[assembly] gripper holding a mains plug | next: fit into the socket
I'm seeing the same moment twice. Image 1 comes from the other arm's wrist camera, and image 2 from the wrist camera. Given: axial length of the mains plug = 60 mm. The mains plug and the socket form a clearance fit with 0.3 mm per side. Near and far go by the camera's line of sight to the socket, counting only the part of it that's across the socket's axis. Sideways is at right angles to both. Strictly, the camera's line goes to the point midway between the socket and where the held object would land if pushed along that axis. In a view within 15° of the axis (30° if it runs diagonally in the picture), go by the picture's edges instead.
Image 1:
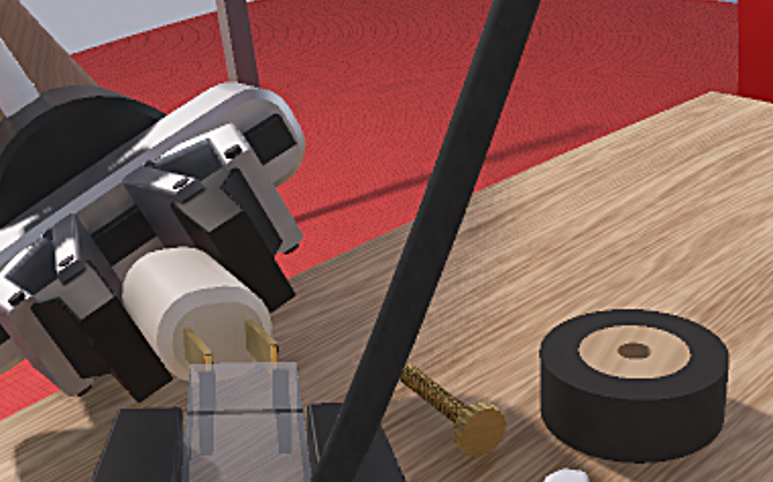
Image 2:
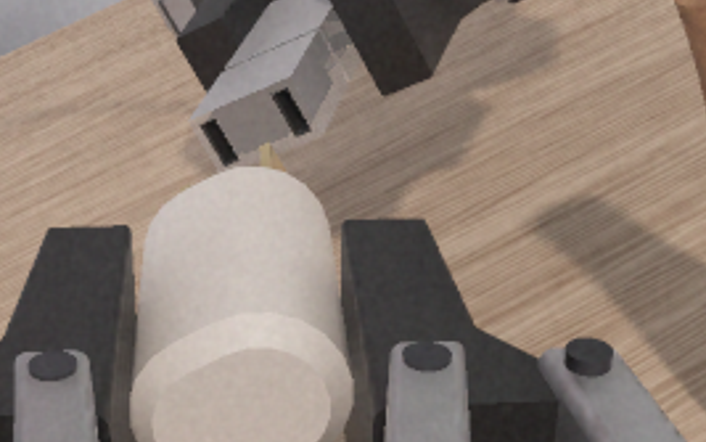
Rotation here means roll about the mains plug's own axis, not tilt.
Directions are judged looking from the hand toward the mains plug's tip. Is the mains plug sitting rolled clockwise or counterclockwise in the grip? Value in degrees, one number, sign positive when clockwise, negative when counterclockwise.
-28
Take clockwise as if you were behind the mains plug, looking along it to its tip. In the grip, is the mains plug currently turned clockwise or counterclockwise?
Counterclockwise
